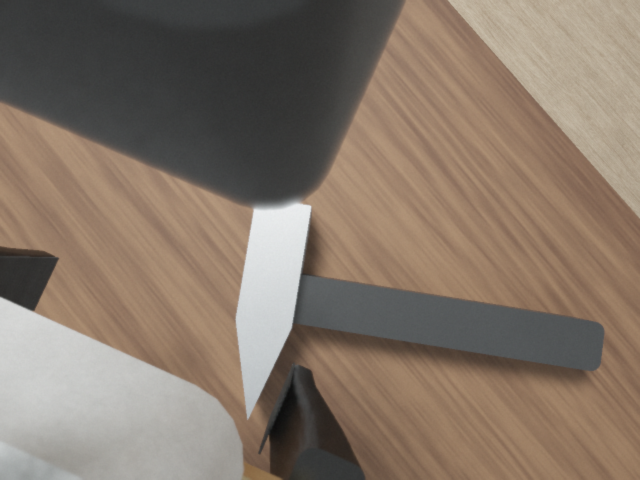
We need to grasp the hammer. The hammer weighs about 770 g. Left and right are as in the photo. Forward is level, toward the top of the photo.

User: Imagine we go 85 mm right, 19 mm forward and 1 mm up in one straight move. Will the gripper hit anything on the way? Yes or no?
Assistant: No
